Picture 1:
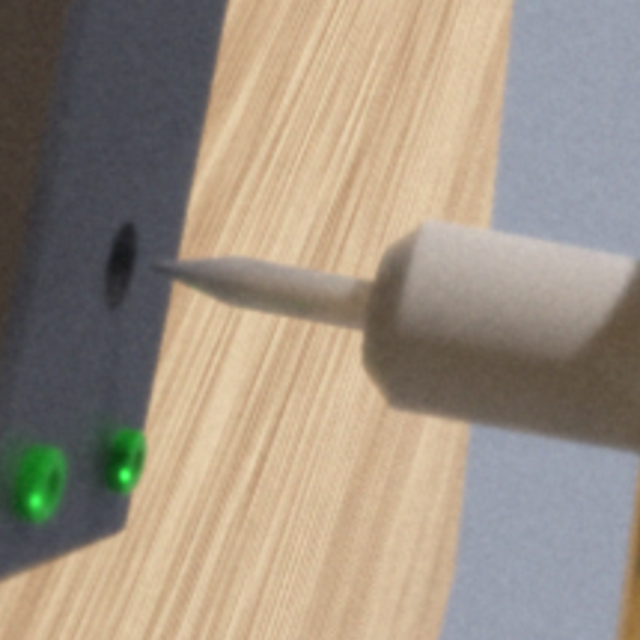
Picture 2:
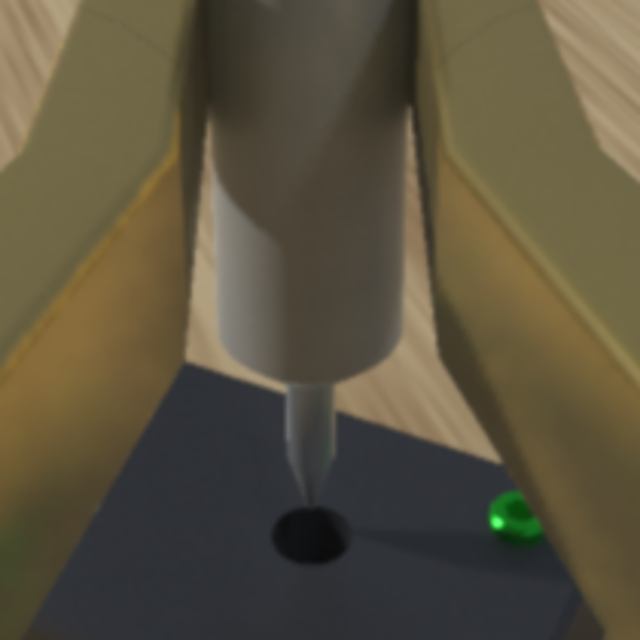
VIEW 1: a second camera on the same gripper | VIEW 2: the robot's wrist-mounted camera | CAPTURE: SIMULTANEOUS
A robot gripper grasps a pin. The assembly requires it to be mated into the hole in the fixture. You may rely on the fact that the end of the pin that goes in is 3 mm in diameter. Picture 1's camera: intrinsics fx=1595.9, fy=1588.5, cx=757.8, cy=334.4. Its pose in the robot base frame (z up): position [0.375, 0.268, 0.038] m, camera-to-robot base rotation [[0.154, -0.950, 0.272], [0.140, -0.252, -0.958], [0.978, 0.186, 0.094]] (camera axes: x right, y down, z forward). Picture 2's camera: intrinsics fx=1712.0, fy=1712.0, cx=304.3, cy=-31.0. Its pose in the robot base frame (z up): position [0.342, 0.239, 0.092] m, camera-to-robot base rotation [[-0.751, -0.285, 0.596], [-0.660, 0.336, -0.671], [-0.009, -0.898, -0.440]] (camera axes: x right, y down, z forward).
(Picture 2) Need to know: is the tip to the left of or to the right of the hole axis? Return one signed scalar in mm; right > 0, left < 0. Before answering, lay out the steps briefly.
Tip at (311, 506), hole at (311, 535)
Gap along the axis ≈ 1.6 mm
Pushed straight in, it lands at (311, 525)
Its miss has a component of 0.3 px left
Scale that way ≈ 15.37 px/mm
Offset = 0.3 / 15.37 = 0.0 mm
=> 0.0
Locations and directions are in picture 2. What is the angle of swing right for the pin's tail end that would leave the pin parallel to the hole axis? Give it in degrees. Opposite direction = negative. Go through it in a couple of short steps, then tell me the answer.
Tip at (311, 506)
30 mm back along its center line: (308, 108)
If it were straight, that would be at (307, 108)
The difference has a component of 1.4 px right
At about 17.49 px/mm, that's 1.4 / 17.49 = 0.1 mm
Its tail end leans asin(0.1 / 30) = 0° that way
=> 0
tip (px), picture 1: (154, 265)
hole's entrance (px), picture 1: (120, 267)
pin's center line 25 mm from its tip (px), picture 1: (583, 346)
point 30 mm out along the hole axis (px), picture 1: (639, 363)
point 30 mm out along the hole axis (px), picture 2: (308, 140)
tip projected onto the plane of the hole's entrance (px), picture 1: (126, 260)
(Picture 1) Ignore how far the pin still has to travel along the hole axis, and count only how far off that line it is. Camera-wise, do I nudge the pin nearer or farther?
nearer
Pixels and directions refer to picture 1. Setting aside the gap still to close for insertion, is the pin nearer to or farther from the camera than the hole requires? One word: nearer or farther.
farther
